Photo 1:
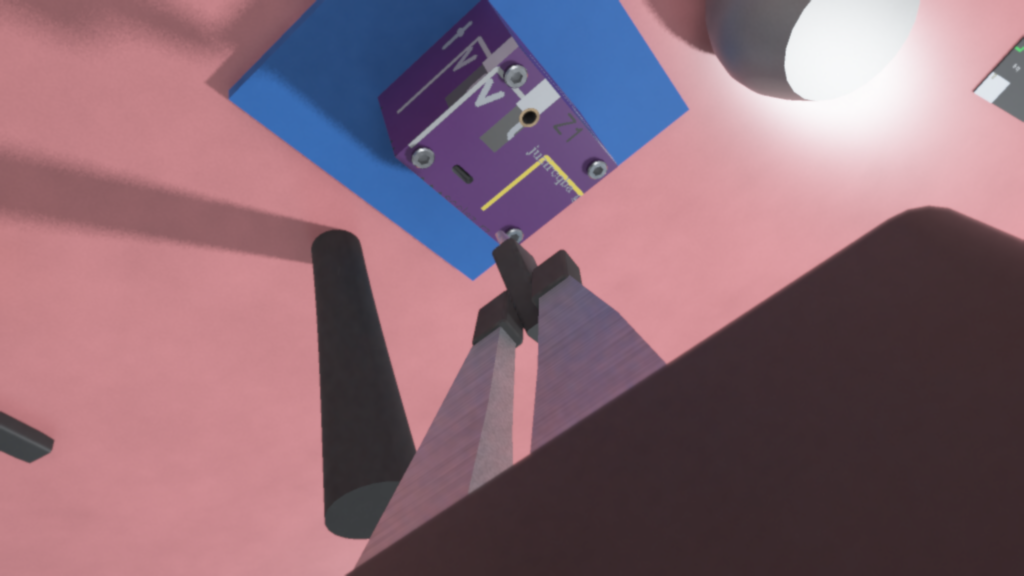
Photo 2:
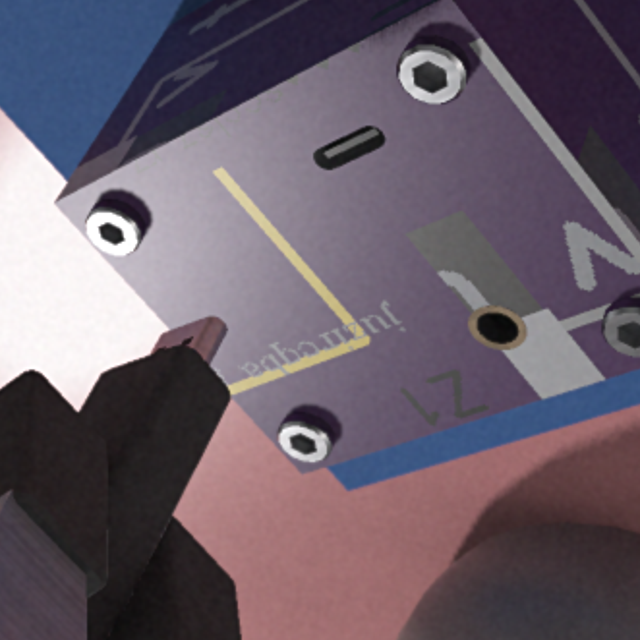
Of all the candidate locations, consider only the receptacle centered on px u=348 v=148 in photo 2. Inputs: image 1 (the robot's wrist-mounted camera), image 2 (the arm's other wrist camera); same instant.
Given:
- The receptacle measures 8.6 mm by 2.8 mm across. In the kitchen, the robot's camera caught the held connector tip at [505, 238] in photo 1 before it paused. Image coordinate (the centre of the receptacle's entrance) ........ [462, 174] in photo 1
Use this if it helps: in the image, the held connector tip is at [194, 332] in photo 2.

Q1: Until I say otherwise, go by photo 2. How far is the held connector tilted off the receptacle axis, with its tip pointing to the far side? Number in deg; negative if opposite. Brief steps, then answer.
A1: If it were straight, the held connector would be seen about 49° from end-on
It's seen about 50° from end-on
Its back end leans 50 - 49 = 1° to the far side, so its tip points to the near side
Final answer: -1
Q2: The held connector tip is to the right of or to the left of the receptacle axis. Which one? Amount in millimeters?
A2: 5.2 mm left
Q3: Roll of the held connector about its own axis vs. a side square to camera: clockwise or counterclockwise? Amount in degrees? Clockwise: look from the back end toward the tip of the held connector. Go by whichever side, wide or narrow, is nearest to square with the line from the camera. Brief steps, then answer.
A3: Across its tip, its midline runs from [186, 322] to [202, 341]
Square to the camera, that would run from [182, 325] to [205, 338]
So it's rolled about 30° clockwise
Final answer: 30 degrees clockwise
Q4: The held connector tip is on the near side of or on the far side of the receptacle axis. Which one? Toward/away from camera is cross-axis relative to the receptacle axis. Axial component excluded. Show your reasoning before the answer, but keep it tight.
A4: Photo 2: tip at [194, 332], receptacle at [348, 148]
Photo 1: tip at [505, 238], receptacle at [462, 174]
Let g be the gap along the axis, d the offset away from photo 2's camera, and s the offset to the right in photo 2
s ≈ -5.2 mm
In photo 2 it looks 21.7 mm out along the axis: 0.66 g + 0.75 d + 0.02 s = 21.7
In photo 1 it looks 4.2 mm across the axis (right is positive): 0.79 d + 0.62 s = 4.2
Solving: g = 22.4 mm, d = 9.4 mm
Final answer: Far side
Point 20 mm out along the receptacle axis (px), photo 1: [479, 214]
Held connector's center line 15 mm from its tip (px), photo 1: [521, 273]
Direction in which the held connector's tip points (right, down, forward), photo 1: [-0.29, -0.68, 0.67]
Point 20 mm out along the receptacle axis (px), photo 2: [284, 280]
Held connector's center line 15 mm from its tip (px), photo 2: [132, 445]
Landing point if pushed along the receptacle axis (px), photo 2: [269, 187]
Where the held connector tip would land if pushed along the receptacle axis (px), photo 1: [485, 194]
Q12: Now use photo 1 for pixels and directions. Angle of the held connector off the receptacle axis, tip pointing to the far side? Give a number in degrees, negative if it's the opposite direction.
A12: -1
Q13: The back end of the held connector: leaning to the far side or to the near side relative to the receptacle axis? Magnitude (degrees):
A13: 1 degree to the far side
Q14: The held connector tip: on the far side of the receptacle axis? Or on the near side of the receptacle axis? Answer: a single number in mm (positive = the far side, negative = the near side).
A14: 10.1
